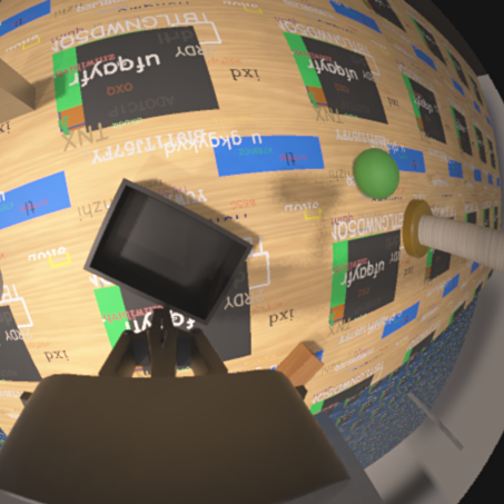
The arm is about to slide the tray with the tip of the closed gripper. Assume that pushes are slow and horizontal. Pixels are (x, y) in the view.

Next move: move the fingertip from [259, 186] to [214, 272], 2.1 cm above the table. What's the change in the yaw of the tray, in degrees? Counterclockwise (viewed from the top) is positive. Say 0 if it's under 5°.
-33

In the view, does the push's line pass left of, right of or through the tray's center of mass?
Right of it

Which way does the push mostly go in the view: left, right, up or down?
down
